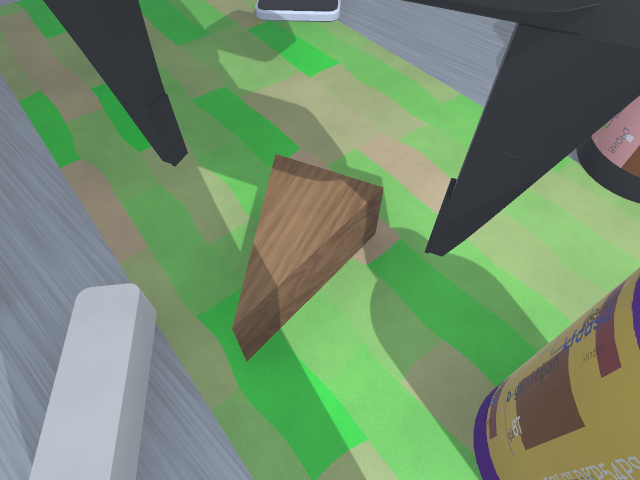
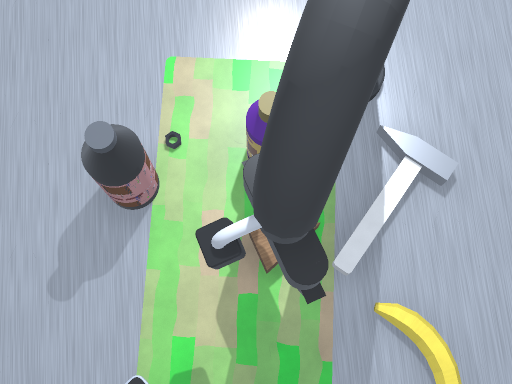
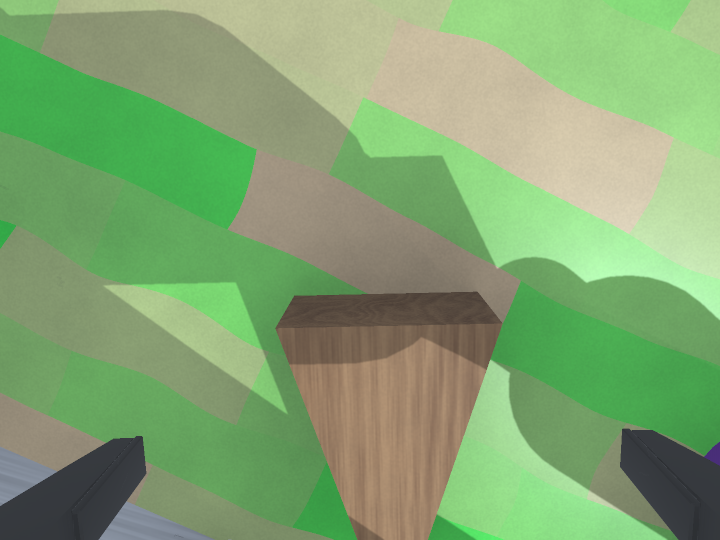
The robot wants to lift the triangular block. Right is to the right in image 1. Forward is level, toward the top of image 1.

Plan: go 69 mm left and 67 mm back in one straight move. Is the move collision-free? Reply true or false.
true
